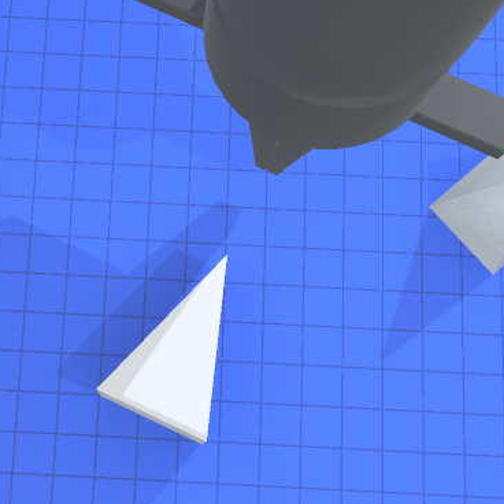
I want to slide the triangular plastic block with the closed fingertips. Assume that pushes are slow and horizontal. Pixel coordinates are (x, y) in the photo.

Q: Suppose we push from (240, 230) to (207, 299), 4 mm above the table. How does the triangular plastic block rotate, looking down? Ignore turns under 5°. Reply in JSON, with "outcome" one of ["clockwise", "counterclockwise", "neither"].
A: {"outcome": "neither"}
